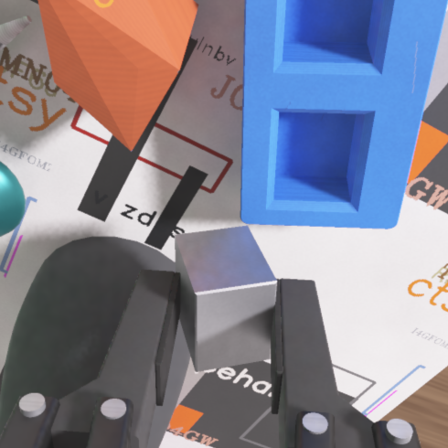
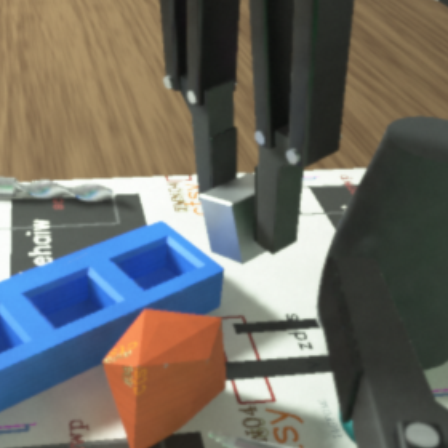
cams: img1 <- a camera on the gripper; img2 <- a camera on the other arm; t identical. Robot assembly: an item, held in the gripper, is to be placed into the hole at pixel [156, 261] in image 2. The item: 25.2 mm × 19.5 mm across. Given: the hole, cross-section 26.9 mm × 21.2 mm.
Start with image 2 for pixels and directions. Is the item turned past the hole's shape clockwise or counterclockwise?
clockwise

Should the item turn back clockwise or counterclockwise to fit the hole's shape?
counterclockwise

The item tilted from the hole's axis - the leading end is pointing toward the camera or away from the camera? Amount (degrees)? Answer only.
toward, 10°

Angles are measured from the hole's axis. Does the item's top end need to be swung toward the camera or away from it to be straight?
The top end needs to be swung toward the camera.

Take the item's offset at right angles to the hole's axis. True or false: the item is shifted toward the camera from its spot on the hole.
True

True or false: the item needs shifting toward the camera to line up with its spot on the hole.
False

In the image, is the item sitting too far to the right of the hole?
Yes

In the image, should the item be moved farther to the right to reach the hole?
No

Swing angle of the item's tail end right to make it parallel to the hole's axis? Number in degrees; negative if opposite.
16

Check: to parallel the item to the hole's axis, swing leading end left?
yes
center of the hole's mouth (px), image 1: [317, 163]
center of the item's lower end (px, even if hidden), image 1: [210, 268]
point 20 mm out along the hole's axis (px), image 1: [321, 209]
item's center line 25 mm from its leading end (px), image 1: [235, 329]
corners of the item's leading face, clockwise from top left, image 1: [175, 234], [245, 226], [242, 297], [177, 307]
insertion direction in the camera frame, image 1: [0.07, -0.64, 0.77]
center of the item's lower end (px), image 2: [251, 246]
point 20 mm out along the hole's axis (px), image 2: [158, 221]
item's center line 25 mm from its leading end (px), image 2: [240, 187]
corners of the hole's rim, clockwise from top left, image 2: [114, 259], [167, 239], [198, 264], [145, 287]
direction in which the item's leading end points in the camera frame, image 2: [0.22, 0.91, 0.35]
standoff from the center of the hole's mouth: 14.2 mm
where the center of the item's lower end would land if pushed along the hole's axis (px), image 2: [247, 275]
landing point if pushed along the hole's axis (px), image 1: [214, 235]
